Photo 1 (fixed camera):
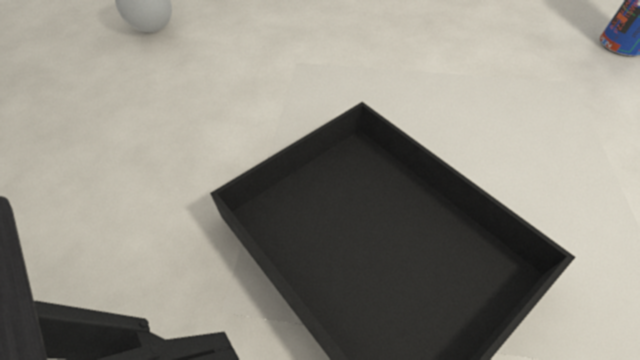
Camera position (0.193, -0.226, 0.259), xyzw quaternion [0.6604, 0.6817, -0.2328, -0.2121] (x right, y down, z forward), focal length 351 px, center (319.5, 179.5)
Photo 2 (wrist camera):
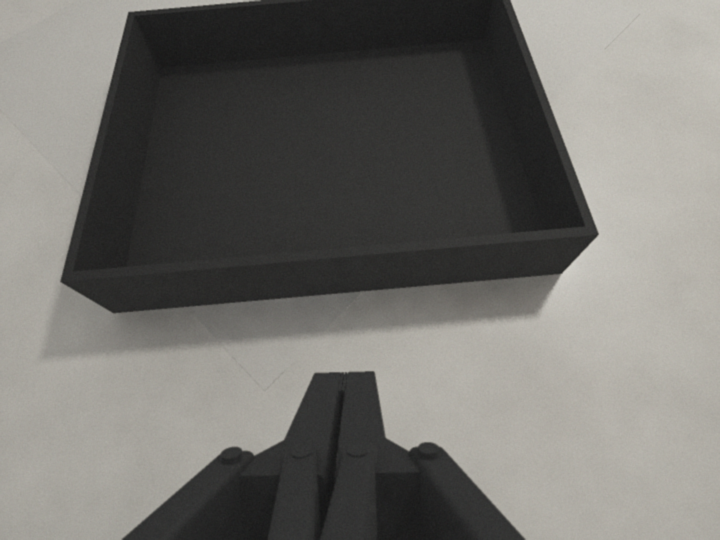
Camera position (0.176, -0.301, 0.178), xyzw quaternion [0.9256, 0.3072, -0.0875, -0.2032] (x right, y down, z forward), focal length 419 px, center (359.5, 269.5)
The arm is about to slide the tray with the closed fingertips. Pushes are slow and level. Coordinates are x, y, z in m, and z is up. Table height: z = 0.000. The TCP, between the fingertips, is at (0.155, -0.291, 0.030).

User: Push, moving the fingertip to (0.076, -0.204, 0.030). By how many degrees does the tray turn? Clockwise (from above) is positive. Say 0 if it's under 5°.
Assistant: 0

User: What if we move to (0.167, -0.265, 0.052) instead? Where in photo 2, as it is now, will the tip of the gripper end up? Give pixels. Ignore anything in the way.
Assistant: (423, 346)

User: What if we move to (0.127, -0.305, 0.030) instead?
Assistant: (256, 385)

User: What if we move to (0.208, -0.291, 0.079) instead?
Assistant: (539, 533)
